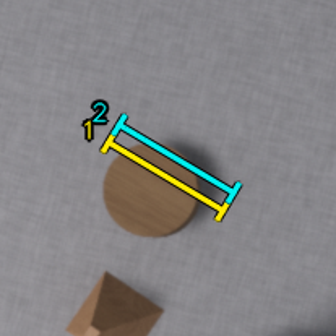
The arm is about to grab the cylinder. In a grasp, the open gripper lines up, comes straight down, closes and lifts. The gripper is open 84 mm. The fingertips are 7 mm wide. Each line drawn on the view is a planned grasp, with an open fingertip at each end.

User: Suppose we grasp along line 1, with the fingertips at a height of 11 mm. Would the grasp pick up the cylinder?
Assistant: Yes
